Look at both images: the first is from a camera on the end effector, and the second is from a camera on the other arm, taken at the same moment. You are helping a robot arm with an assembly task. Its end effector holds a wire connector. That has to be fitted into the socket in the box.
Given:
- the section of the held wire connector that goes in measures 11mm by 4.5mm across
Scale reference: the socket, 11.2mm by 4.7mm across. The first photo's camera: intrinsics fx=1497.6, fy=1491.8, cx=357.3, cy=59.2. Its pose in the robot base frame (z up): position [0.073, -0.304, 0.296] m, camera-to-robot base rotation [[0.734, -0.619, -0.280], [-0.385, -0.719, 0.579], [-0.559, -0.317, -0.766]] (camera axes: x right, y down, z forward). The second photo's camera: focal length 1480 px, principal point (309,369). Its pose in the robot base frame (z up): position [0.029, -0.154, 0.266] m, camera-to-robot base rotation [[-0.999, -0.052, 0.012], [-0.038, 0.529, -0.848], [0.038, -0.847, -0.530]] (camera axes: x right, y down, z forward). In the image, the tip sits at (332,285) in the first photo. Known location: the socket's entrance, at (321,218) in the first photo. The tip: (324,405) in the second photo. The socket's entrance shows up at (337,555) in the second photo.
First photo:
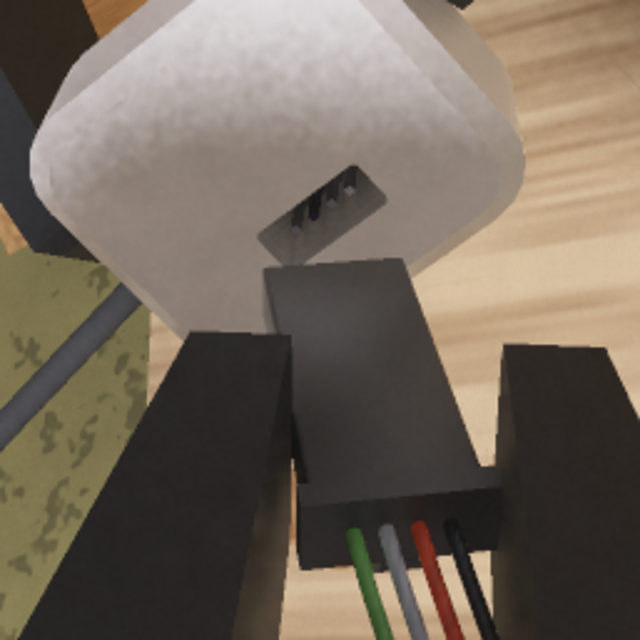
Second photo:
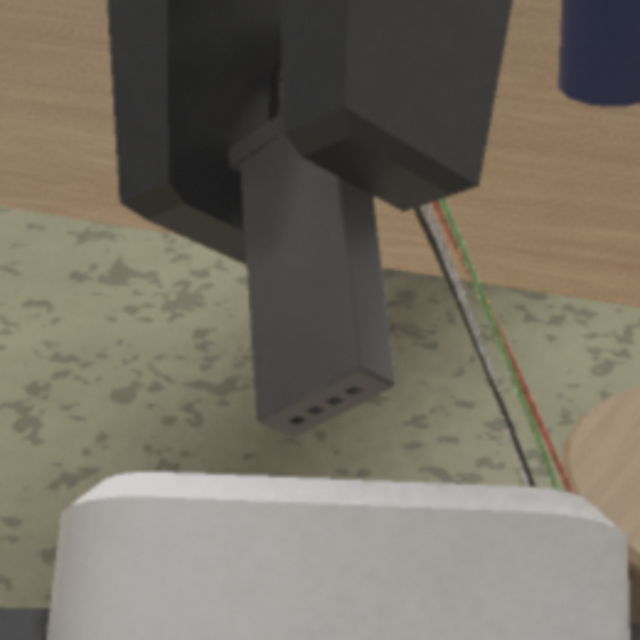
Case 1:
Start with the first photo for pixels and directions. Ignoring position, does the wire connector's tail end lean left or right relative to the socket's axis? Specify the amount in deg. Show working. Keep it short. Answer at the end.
Tip at (332,285)
20 mm back along its center line: (380,451)
If it were straight, that would be at (319,446)
The difference has a component of 60.7 px right
At about 15.36 px/mm, that's 60.7 / 15.36 = 4.0 mm
Its tail end leans asin(4.0 / 20) = 12° that way, so its tip points left
Final answer: right, 12 degrees
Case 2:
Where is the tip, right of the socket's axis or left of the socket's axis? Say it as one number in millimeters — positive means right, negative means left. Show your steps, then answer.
Tip at (332,285), socket at (321,218)
Gap along the axis ≈ 11.8 mm
Pushed straight in, it lands at (338,212)
Its miss has a component of 16.1 px right
Scale that way ≈ 11.83 px/mm
Offset = 16.1 / 11.83 = 1.4 mm
Final answer: 1.4
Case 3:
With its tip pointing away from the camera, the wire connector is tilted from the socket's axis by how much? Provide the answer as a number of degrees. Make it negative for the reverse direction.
-1
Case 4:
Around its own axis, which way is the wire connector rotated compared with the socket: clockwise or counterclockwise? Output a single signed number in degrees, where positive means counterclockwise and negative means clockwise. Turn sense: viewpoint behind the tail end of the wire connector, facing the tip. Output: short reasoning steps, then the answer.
Across its tip, its midline runs from (261,290) to (402,279)
Matched to the socket, that would run from (279,328) to (386,241)
So it's rolled about 41° clockwise
Final answer: -41
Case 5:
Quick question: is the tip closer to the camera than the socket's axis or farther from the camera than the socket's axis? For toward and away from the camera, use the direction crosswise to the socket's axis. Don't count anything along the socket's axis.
closer
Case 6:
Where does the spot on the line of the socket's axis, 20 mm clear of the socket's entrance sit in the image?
(308,352)
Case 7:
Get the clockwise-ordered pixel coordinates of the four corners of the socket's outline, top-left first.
(253,236), (354,162), (390,200), (290,273)
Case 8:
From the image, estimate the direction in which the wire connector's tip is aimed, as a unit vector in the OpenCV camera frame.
[-0.17, -0.41, 0.90]
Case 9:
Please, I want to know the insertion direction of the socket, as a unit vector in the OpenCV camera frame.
[0.03, -0.39, 0.92]
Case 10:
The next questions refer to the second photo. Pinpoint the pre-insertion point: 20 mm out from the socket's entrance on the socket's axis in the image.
(349,305)
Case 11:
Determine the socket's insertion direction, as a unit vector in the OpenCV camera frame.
[-0.05, 0.93, -0.36]
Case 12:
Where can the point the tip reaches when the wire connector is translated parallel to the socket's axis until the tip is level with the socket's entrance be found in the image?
(317,555)
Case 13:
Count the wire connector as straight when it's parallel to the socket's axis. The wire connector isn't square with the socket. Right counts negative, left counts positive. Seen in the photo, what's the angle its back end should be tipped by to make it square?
-7°
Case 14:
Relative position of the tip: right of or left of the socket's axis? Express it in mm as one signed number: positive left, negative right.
1.5
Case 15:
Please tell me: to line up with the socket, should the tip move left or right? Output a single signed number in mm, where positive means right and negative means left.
1.5
